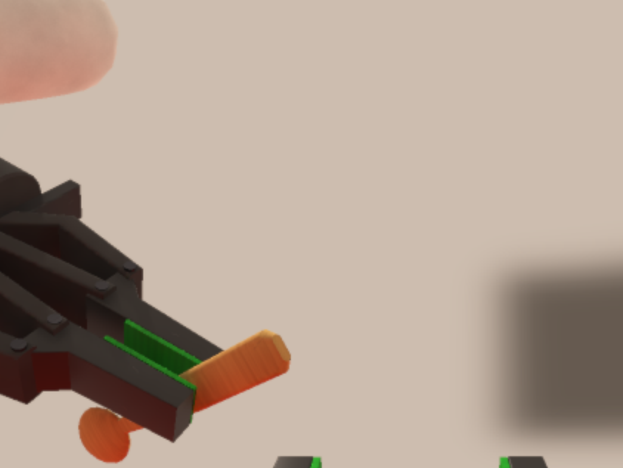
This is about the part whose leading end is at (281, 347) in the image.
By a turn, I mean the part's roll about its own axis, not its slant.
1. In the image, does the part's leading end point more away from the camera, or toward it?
toward

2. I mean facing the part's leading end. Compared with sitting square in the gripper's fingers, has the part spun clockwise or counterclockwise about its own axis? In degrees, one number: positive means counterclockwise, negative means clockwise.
-15

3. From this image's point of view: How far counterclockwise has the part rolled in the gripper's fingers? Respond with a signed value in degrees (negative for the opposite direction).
-15

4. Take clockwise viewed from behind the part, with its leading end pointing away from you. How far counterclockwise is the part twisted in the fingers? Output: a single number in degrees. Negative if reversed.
15
